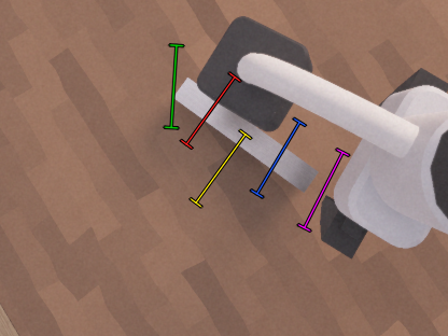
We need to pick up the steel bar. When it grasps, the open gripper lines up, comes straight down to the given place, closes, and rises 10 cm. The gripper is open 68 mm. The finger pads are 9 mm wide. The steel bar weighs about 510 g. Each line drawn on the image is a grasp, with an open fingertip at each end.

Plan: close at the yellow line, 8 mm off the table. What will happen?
A finger hits the steel bar on the way in.
